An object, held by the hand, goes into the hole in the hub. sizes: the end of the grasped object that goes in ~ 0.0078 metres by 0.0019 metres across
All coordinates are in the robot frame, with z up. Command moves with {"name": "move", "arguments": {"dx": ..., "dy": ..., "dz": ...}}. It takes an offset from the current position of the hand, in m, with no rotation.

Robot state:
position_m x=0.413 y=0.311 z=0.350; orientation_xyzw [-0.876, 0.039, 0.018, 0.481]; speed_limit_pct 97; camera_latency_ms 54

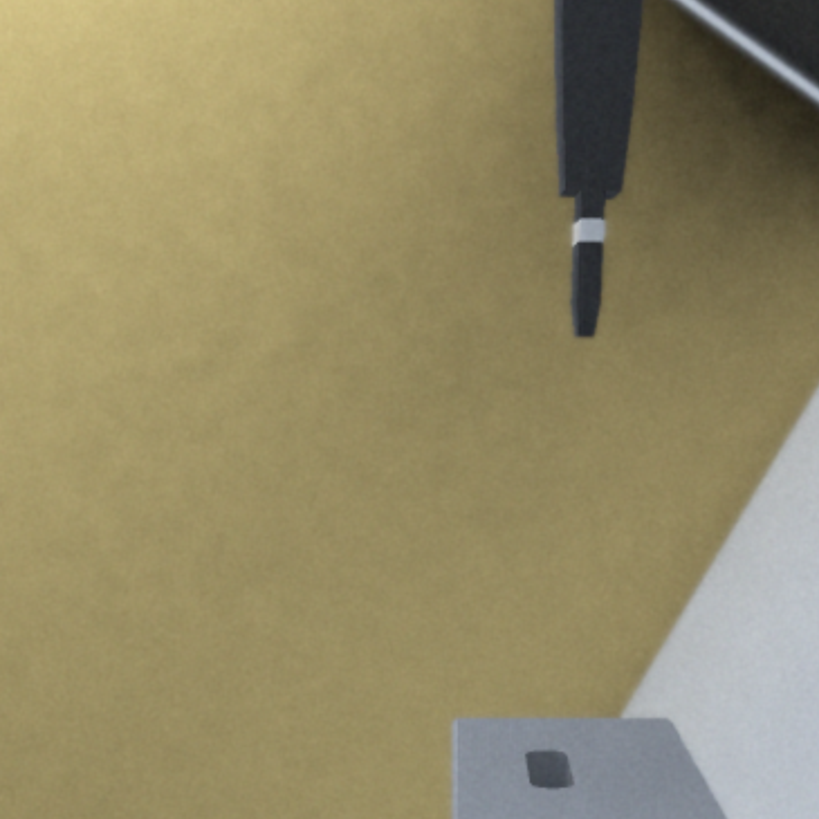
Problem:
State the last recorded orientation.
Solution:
[-0.876, 0.039, 0.018, 0.481]
